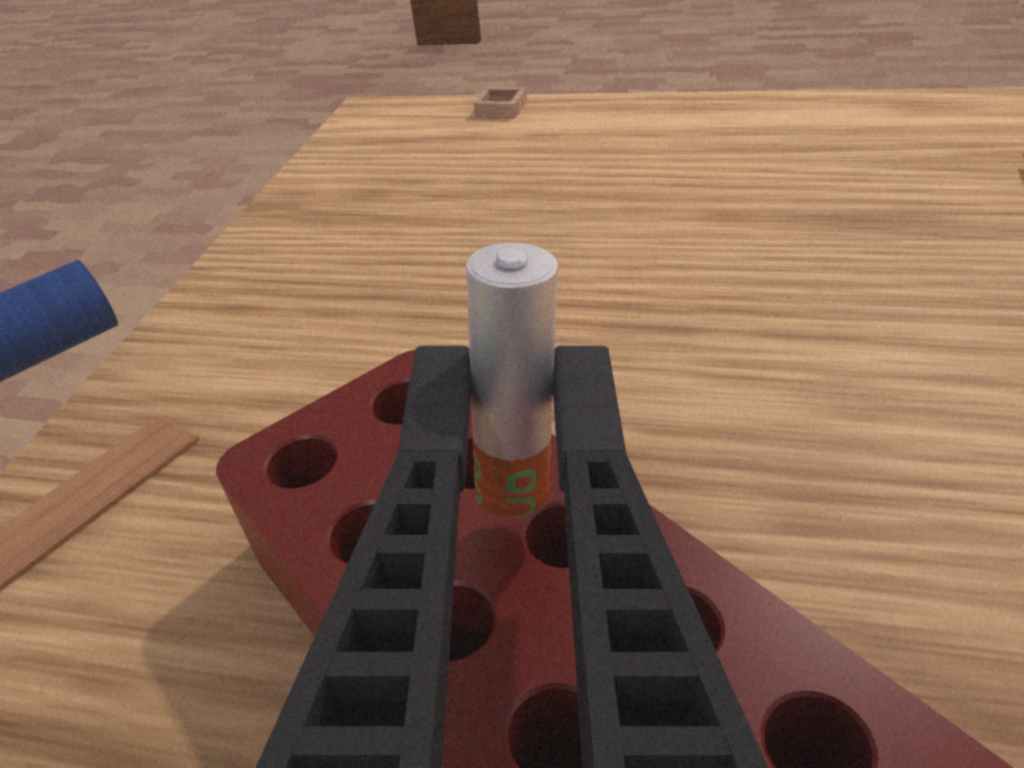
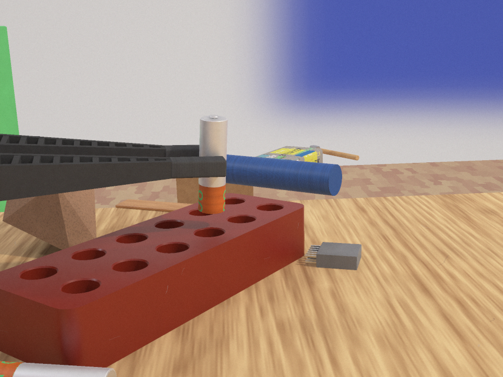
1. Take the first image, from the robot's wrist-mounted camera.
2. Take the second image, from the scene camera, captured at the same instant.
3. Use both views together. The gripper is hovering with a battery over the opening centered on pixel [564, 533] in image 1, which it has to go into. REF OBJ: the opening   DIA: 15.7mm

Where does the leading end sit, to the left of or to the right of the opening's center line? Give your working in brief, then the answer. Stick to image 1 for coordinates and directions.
Leading end at (512, 491), opening at (564, 533)
Gap along the axis ≈ 9.3 mm
Pushed straight in, it lands at (516, 522)
Its miss has a component of 47.1 px to the left
Scale that way ≈ 5.01 px/mm
Offset = 47.1 / 5.01 = 9.4 mm
=> left

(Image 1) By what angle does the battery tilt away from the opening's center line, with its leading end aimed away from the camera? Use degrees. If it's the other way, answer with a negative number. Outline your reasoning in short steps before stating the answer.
If it were straight, the battery would be seen about 42° from end-on
It's seen about 45° from end-on
Its tail end leans 45 - 42 = 3° further from the camera, so its leading end points nearer to the camera
=> -3

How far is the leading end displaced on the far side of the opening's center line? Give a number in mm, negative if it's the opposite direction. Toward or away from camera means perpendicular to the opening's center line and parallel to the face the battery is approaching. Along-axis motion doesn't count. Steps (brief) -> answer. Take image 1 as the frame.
Image 1: leading end at (512, 491), opening at (564, 533)
Image 2: leading end at (211, 209), opening at (209, 232)
Let g be the gap along the axis, d the offset away from image 1's camera, and s the offset to the right in image 1
s ≈ -9.4 mm
In image 1 it looks 8.5 mm out along the axis: 0.63 g + 0.78 d + 0.04 s = 8.5
In image 2 it looks 11.9 mm out along the axis: 0.95 g + 0.07 d - 0.29 s = 11.9
Solving: g = 9.4 mm, d = 3.8 mm
=> 3.8

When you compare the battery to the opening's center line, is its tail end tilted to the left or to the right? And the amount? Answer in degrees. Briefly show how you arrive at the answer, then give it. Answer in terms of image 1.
Leading end at (512, 491)
50 mm back along its center line: (512, 262)
If it were straight, that would be at (483, 272)
The difference has a component of 29.4 px to the right
At about 6.48 px/mm, that's 29.4 / 6.48 = 4.5 mm
Its tail end leans asin(4.5 / 50) = 5° that way, so its leading end points to the left
=> 5° right
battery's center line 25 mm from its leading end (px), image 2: (212, 165)
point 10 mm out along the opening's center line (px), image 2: (208, 213)
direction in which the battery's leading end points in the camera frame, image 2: [-0.04, 0.95, 0.31]
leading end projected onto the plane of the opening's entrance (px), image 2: (212, 226)
